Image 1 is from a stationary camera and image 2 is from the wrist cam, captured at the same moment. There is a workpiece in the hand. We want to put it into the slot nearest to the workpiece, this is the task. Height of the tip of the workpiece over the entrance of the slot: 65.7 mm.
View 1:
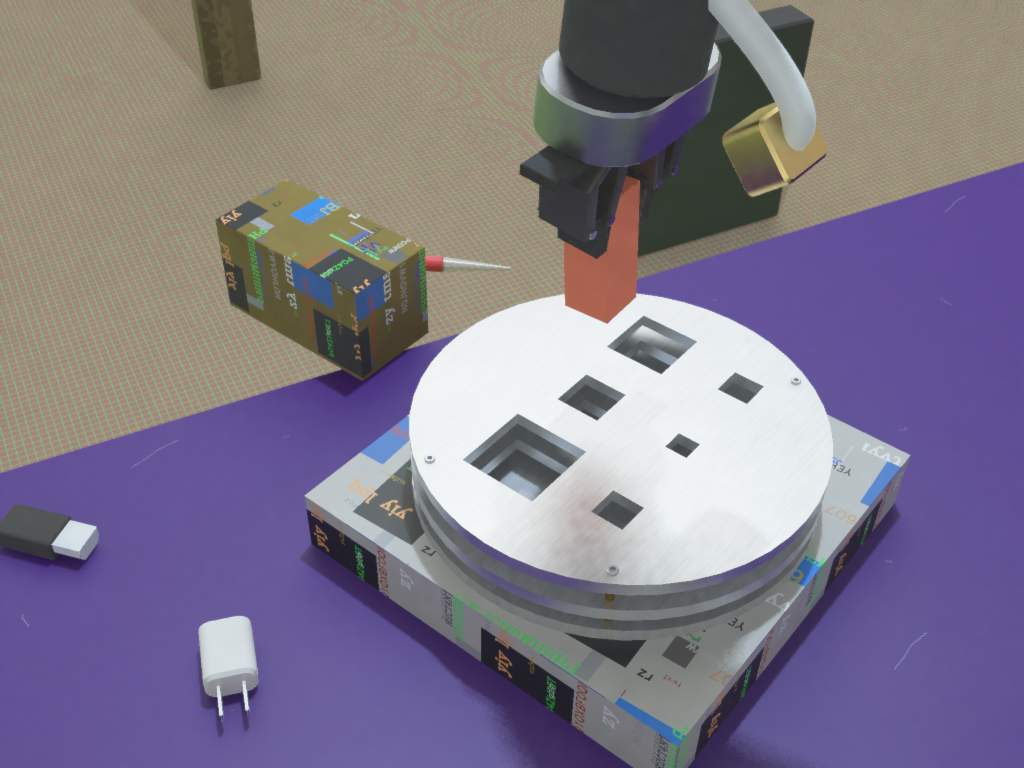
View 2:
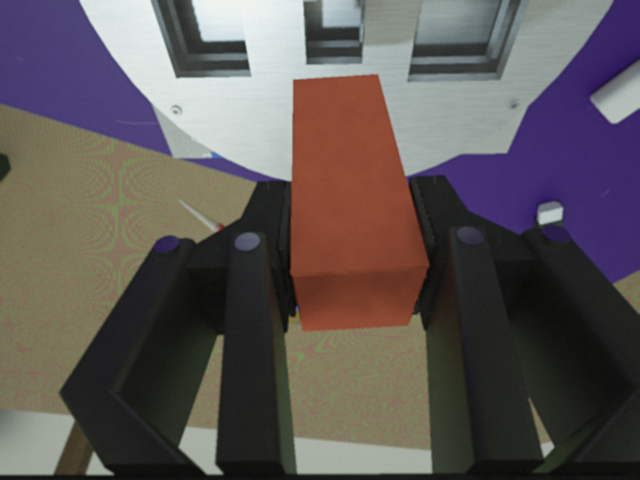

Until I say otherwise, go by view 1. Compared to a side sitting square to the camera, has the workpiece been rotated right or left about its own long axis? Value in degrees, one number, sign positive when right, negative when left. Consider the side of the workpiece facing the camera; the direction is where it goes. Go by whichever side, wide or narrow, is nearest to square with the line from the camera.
-34

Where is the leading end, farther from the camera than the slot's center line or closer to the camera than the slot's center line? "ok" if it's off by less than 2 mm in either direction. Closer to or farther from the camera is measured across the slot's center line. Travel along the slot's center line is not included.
ok

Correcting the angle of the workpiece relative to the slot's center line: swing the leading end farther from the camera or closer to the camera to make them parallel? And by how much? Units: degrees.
1 deg closer

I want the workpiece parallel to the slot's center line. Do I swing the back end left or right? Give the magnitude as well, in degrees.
3 deg right

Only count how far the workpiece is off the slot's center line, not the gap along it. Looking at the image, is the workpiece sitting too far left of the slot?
No

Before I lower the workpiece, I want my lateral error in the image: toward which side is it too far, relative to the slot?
The right.
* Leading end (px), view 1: (600, 302)
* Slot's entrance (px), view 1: (591, 397)
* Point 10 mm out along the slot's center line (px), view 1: (592, 383)
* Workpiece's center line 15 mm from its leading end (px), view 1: (600, 278)
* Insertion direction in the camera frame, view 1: [-0.01, 0.75, 0.67]
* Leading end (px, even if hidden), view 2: (335, 113)
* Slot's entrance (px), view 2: (334, 34)
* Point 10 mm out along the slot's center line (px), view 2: (334, 43)
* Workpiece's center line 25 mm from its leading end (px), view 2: (341, 162)
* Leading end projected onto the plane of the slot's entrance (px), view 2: (332, 33)
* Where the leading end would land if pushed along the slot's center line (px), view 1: (593, 396)
